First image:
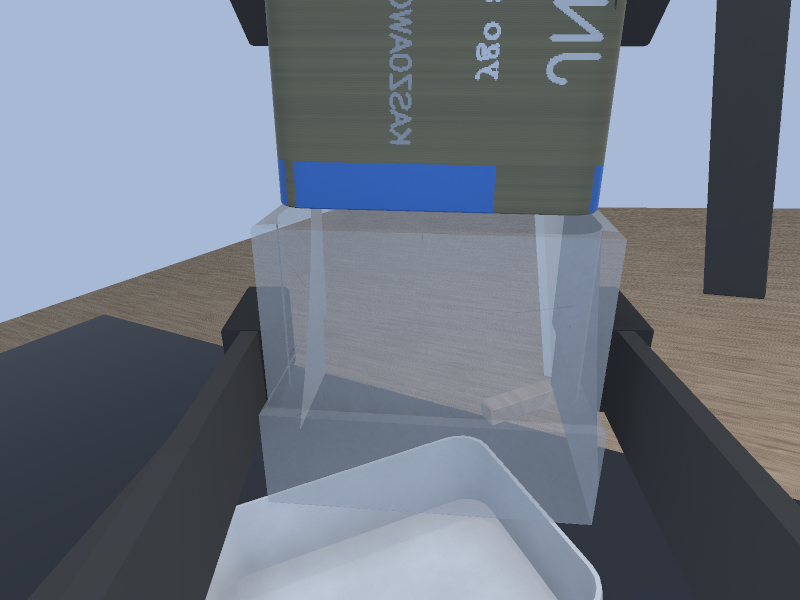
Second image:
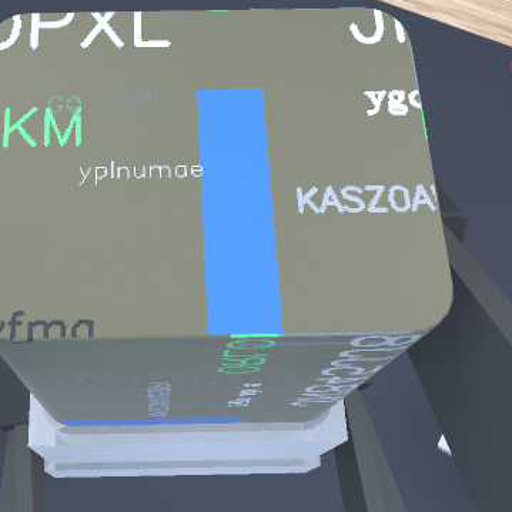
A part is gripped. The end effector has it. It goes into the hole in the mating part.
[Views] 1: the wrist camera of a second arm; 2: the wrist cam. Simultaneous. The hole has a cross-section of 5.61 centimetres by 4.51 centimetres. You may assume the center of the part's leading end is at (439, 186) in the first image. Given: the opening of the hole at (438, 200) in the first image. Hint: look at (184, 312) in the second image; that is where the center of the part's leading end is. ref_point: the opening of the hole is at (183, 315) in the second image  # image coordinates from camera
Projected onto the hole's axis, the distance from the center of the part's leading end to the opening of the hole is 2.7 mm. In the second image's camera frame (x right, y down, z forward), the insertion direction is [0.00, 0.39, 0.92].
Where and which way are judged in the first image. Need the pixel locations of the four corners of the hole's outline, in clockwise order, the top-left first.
(265, 225), (325, 177), (562, 182), (611, 235)

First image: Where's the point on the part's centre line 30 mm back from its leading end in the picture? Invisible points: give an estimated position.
(443, 17)

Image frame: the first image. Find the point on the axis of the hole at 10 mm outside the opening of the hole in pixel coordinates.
(440, 149)

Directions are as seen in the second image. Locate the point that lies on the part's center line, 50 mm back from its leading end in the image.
(196, 214)

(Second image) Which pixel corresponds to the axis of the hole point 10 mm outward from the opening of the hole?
(185, 301)

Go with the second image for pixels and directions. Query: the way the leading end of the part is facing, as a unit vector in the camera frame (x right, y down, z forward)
[0.00, 0.39, 0.92]

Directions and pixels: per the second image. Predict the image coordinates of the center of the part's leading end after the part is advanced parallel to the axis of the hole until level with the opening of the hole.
(183, 315)

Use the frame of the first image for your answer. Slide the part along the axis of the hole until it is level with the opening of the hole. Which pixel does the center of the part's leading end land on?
(438, 200)

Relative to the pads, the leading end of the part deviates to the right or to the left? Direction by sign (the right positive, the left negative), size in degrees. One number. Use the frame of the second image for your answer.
0
